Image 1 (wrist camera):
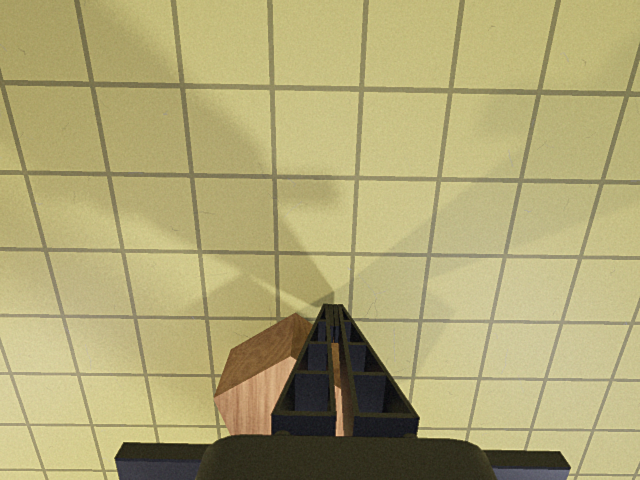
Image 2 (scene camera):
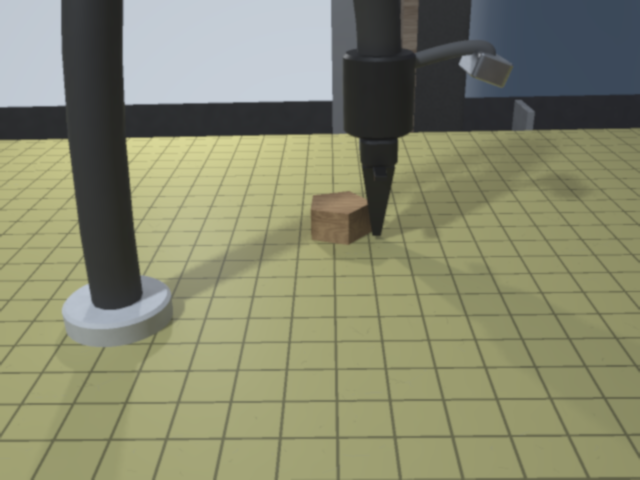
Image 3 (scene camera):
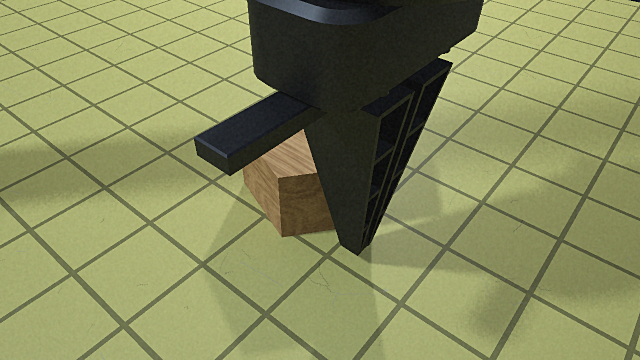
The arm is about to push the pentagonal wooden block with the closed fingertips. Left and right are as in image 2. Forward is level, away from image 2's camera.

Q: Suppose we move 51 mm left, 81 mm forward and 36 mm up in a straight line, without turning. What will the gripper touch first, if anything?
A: The pentagonal wooden block
